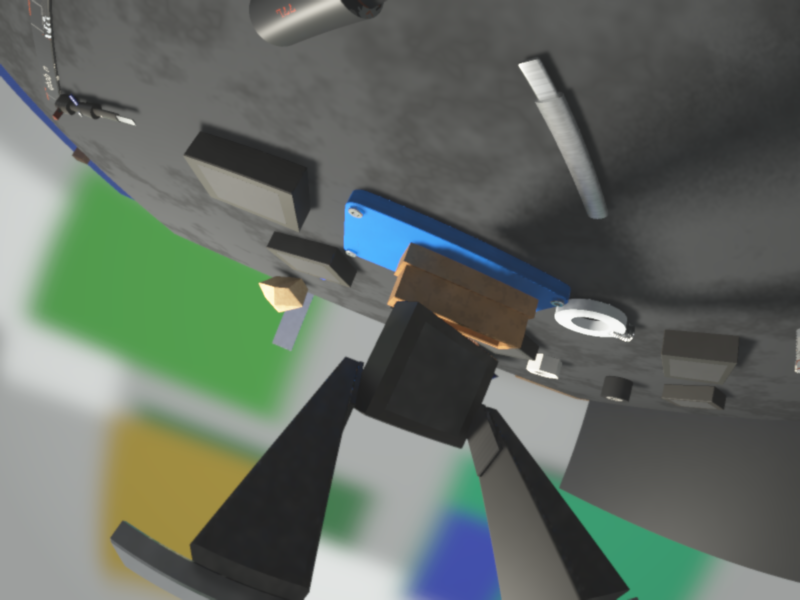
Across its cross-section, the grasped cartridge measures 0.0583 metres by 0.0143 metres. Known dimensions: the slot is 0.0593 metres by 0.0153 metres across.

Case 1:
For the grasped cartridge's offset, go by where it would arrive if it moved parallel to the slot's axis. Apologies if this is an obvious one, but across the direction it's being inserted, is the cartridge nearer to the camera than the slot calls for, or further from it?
nearer

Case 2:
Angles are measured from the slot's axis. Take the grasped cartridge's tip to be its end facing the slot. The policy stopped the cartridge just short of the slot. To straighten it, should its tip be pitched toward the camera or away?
Its tip should be pitched toward the camera.

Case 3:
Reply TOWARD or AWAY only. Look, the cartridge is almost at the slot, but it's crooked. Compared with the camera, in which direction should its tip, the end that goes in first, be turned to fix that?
TOWARD

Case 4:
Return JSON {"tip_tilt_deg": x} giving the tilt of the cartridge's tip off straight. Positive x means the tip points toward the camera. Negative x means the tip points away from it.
{"tip_tilt_deg": -4}

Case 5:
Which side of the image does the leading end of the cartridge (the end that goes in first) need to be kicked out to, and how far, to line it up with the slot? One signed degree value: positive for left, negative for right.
4°

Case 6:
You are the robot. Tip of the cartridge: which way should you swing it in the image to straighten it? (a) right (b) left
b

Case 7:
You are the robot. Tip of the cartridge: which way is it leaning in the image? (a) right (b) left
a

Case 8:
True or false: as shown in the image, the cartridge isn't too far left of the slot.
True
